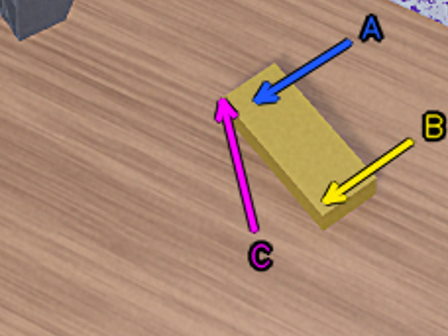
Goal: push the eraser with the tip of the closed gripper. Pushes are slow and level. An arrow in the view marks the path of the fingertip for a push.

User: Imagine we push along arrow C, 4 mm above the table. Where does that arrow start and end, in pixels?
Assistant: From (254, 229) to (222, 101)

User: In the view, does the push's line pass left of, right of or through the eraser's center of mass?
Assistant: Left of it

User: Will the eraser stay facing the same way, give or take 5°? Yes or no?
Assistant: No
